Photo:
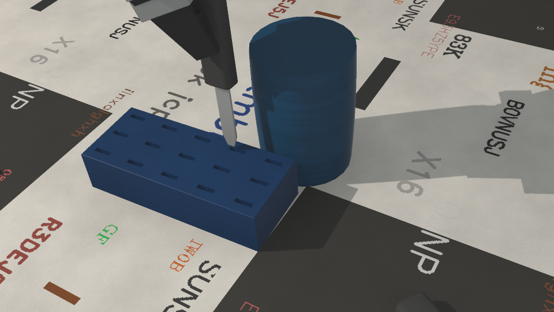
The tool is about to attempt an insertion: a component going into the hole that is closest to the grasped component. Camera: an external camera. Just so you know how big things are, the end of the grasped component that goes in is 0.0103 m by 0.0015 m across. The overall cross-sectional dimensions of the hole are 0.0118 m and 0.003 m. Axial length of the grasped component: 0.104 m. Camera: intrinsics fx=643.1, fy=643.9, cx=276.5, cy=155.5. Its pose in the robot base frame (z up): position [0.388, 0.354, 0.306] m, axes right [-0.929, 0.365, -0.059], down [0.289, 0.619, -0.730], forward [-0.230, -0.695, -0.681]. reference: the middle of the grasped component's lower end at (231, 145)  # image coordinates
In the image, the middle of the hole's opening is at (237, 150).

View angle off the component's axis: 53°
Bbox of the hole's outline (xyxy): [228, 146, 246, 154]

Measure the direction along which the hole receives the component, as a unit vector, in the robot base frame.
[0.00, 0.00, -1.00]

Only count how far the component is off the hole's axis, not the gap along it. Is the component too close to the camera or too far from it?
Too far

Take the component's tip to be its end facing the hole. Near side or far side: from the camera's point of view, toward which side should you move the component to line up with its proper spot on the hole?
Near side
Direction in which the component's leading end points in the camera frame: [0.08, 0.78, 0.62]
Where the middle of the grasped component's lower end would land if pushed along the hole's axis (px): (232, 148)

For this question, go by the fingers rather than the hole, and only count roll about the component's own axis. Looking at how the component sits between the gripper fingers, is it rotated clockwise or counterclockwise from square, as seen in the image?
Clockwise

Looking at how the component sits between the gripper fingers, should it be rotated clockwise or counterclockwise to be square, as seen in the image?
Counterclockwise

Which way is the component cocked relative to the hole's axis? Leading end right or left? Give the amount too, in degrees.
1° right
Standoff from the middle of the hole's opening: 3.1 mm

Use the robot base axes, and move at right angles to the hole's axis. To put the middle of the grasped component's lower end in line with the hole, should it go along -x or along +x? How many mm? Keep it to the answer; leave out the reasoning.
2.7 mm -x

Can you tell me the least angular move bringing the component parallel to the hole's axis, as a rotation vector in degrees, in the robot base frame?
[-5, 0, 0]

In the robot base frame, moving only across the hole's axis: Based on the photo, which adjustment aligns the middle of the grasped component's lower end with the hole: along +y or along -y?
+y
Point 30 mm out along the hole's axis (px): (232, 113)

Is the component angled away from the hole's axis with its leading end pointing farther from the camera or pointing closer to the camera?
Closer

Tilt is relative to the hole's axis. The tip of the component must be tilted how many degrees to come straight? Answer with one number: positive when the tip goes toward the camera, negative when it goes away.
-5°
